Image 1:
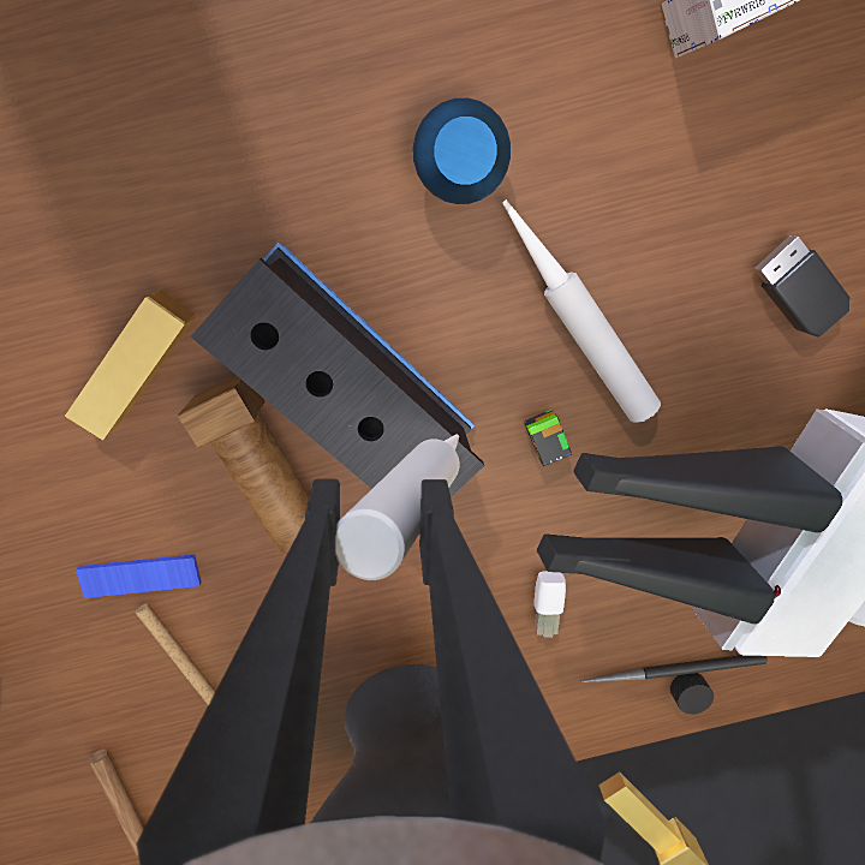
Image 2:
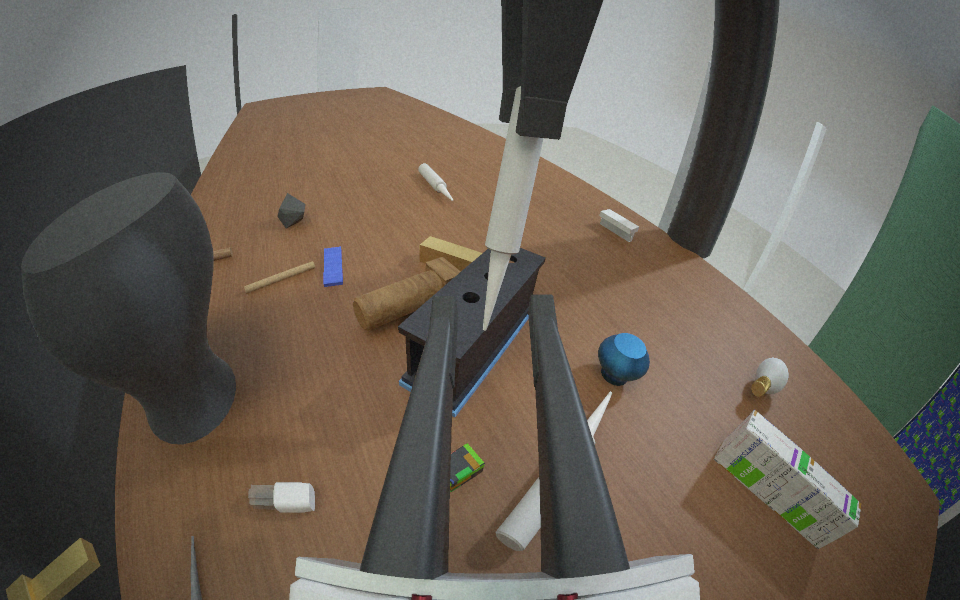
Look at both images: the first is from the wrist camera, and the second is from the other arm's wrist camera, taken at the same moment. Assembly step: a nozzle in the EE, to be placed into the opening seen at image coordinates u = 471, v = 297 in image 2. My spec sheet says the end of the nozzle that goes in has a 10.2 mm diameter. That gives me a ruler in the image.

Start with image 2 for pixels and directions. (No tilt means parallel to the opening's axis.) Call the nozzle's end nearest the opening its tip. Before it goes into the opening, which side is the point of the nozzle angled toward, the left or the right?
It's angled toward the left.
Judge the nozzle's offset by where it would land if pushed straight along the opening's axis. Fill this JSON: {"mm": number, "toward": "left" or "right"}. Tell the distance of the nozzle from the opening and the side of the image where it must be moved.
{"mm": 10.0, "toward": "left"}
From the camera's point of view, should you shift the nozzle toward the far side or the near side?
The far side
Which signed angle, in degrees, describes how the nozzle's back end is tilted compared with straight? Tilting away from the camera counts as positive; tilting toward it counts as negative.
+18°
